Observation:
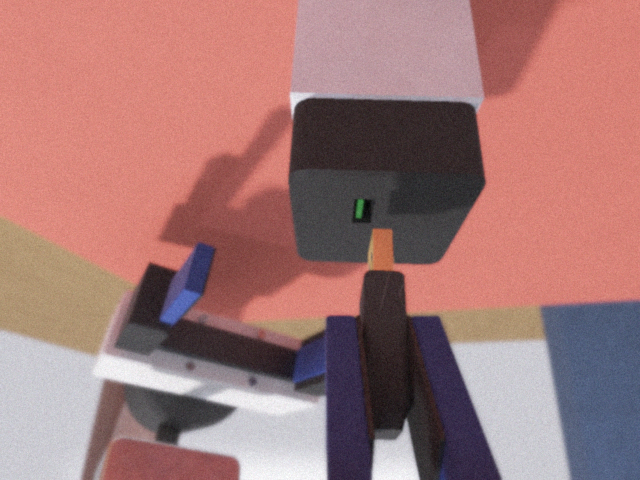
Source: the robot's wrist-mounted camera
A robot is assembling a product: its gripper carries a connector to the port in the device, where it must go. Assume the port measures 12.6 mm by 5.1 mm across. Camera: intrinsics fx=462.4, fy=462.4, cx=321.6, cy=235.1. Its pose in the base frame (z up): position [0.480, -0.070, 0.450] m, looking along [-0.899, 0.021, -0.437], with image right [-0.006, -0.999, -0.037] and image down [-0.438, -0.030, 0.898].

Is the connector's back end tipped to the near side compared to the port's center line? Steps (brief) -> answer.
If it were straight, the connector would be seen about 65° from end-on
It's seen about 58° from end-on
Its back end leans 65 - 58 = 7° to the near side, so its leading end points to the far side
Answer: Yes
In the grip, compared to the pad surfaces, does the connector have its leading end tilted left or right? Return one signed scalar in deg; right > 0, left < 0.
3
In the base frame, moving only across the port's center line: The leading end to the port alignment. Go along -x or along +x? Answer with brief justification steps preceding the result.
Move right ≈ -4.0 mm, along [0.09, -1.00, 0.00]
Move to the far side ≈ 2.8 mm, along [-1.00, -0.09, 0.00]
x: -4.0 × 0.09 + 2.8 × -1.0 = -3.2 mm
Answer: -x
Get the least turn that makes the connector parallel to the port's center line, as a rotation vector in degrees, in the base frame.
[1, -7, 0]
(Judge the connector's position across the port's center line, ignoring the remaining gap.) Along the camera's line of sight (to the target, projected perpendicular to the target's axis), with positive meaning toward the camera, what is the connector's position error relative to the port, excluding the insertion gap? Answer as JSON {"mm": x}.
{"mm": 2.8}
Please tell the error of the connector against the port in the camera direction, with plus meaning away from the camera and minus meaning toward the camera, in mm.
-2.8 mm
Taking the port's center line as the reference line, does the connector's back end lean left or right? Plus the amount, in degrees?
0 deg
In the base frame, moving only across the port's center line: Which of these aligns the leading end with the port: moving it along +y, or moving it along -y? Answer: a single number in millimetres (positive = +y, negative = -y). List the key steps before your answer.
Move right ≈ -4.0 mm, along [0.09, -1.00, 0.00]
Move to the far side ≈ 2.8 mm, along [-1.00, -0.09, 0.00]
y: -4.0 × -1.0 + 2.8 × -0.09 = 3.7 mm
Answer: 3.7
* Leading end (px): (379, 242)
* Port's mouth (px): (363, 211)
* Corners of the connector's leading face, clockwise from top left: (372, 227), (392, 228), (386, 254), (368, 254)
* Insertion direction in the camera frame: [0.04, -0.90, 0.44]
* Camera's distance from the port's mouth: 11.9 cm
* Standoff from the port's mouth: 9.9 mm
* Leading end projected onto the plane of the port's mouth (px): (379, 206)
